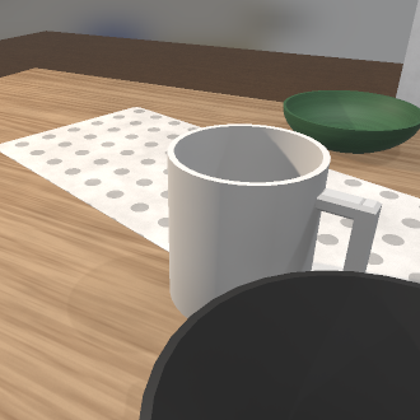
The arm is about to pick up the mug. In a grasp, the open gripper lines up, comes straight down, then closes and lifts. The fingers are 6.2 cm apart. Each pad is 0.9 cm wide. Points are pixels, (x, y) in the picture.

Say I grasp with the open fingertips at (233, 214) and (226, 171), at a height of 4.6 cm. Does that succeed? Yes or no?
Yes
